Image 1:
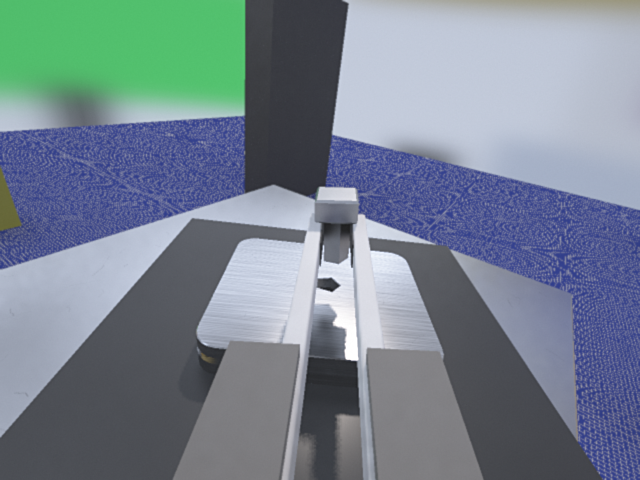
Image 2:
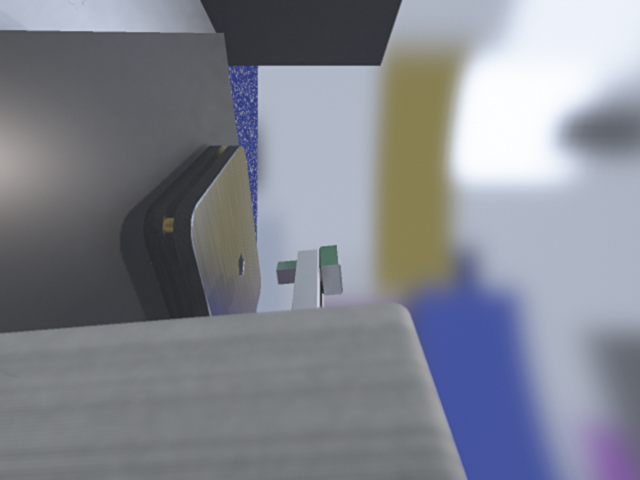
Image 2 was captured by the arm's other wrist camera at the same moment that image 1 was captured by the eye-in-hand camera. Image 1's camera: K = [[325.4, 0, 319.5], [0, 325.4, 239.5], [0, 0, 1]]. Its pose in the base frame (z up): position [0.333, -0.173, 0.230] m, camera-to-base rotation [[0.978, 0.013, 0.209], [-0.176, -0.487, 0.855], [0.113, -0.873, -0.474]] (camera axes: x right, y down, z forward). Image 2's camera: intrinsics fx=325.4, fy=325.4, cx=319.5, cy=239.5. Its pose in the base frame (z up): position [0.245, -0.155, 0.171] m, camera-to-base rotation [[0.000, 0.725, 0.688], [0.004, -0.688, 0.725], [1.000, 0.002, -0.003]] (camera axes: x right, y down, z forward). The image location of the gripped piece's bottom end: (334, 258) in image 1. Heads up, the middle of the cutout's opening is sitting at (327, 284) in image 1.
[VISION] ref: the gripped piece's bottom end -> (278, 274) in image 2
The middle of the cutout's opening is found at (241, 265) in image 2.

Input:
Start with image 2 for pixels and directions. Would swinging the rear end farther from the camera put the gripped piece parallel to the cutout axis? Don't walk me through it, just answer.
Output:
Yes
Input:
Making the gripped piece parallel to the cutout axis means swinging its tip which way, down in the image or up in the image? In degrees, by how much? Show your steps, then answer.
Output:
Tip at (278, 274)
30 mm back along its center line: (336, 269)
If it were straight, that would be at (336, 274)
The difference has a component of 5.3 px up in the image
At about 1.96 px/mm, that's 5.3 / 1.96 = 2.7 mm
Its rear end leans asin(2.7 / 30) = 5° that way, so its tip points down in the image
Answer: Up, 5°
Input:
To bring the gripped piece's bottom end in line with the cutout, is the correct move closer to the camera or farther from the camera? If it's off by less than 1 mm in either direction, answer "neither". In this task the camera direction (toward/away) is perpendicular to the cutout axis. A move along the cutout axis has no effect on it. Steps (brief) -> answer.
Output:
Image 2: tip at (278, 274), cutout at (241, 265)
Image 1: tip at (334, 258), cutout at (327, 284)
Let g be the gap along the axis, d the offset away from image 2's camera, and s the offset downward in image 2
s ≈ 4.7 mm
In image 2 it looks 18.6 mm out along the axis: 0.97 g + 0.24 d = 18.6
In image 1 it looks 1.5 mm across the axis (right is positive): 0.53 d + 0.85 s = 1.5
Solving: g = 20.3 mm, d = -4.7 mm
Answer: Farther
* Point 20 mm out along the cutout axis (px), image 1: (332, 251)
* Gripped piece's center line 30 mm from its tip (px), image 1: (336, 198)
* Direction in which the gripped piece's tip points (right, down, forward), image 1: [-0.01, 0.88, 0.47]
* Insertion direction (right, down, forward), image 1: [-0.11, 0.87, 0.47]
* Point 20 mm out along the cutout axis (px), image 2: (279, 265)
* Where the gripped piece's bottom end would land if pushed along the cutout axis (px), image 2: (239, 274)
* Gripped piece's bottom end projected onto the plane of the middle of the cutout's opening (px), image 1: (329, 291)
